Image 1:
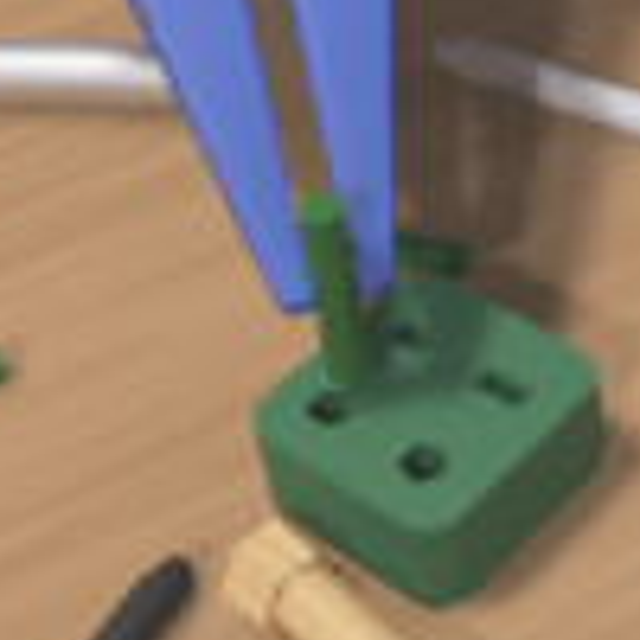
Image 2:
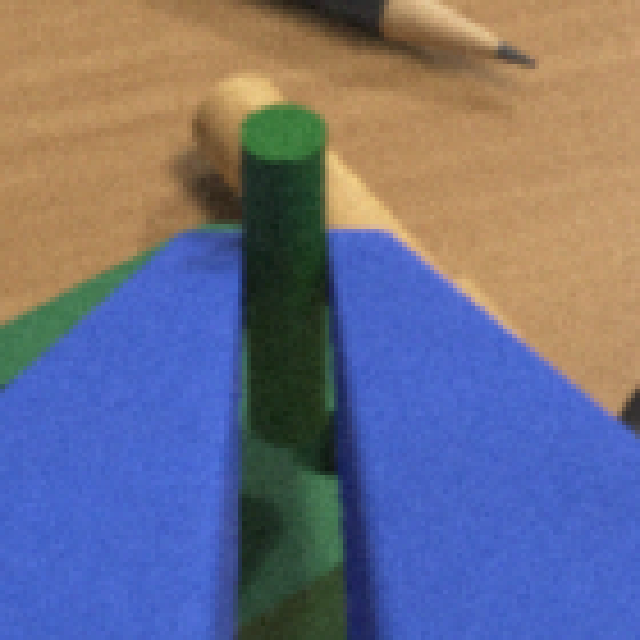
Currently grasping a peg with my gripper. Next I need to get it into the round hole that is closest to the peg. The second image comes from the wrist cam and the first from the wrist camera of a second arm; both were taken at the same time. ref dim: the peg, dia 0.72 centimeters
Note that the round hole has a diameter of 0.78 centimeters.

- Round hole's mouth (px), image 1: (331, 407)
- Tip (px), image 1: (348, 366)
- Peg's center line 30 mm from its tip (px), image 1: (323, 226)
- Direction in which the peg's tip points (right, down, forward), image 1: [0.00, 0.57, 0.82]
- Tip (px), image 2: (287, 417)
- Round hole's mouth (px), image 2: (331, 443)
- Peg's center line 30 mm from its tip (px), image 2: (283, 167)
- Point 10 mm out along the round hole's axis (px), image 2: (332, 368)
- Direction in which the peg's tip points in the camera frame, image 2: [0.03, 0.83, 0.56]
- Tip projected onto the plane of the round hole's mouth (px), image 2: (288, 462)
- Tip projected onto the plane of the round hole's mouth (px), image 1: (353, 392)

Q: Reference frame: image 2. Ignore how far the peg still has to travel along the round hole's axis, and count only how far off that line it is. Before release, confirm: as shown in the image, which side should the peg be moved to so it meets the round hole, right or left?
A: Right

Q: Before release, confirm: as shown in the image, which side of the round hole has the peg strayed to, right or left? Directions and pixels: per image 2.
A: Left

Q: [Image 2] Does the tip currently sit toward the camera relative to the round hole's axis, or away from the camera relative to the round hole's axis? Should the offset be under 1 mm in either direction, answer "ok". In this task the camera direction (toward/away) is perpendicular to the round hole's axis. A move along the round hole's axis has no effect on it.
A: Toward

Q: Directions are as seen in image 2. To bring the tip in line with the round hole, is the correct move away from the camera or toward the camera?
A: Away
